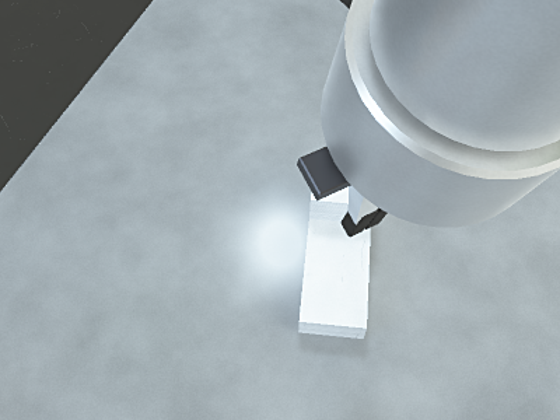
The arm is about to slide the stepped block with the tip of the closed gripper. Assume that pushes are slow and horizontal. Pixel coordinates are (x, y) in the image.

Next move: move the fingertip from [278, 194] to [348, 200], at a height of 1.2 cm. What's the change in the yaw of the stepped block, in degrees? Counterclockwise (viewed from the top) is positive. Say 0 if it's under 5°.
-35
